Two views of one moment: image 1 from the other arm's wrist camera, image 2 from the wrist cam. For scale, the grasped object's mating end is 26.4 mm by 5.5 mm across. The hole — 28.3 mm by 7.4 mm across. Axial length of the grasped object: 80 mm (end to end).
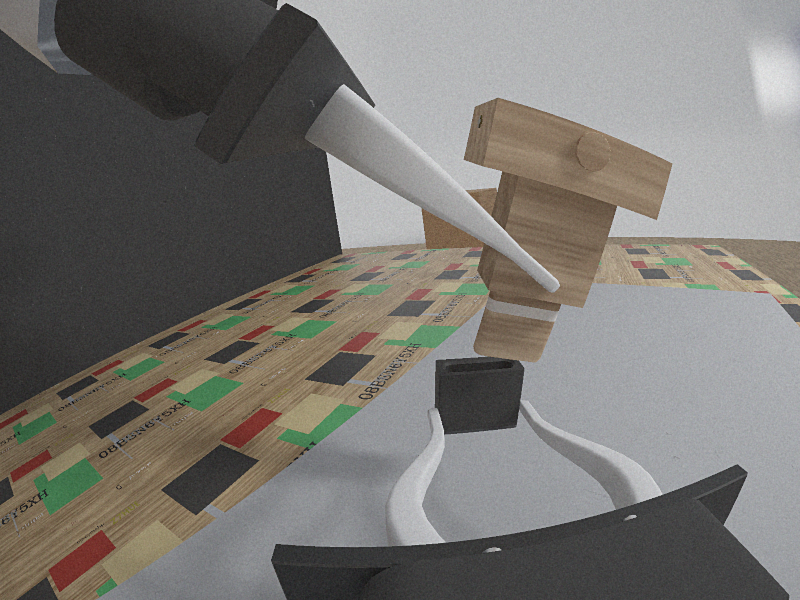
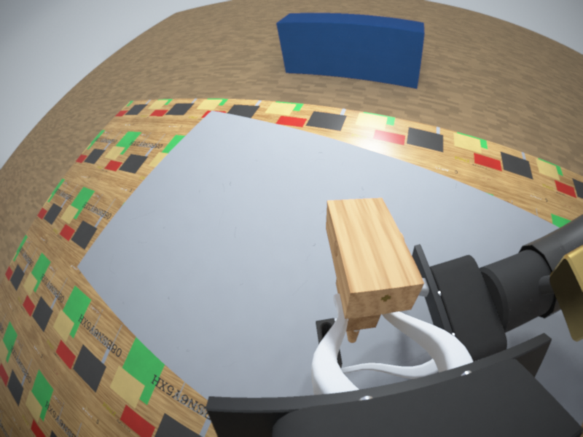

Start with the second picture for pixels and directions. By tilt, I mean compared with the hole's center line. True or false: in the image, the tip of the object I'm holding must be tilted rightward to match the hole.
True
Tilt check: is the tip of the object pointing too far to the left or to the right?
left
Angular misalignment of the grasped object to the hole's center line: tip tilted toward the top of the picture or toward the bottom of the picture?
Down
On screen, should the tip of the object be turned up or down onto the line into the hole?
up
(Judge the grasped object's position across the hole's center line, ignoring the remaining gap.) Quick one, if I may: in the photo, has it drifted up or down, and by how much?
Up, 7.4 mm
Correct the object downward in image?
Yes
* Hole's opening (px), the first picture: [479, 364]
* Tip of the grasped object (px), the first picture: [506, 355]
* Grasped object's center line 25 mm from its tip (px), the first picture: [528, 291]
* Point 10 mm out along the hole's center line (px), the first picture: [481, 342]
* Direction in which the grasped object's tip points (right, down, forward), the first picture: [-0.18, 0.90, 0.40]
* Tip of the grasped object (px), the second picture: [349, 326]
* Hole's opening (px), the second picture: [328, 342]
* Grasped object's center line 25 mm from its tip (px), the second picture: [354, 305]
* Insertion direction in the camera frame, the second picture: [0.14, 0.62, 0.77]
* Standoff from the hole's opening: 11.1 mm
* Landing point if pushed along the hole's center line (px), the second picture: [348, 330]
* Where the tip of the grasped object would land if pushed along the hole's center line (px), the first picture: [504, 381]
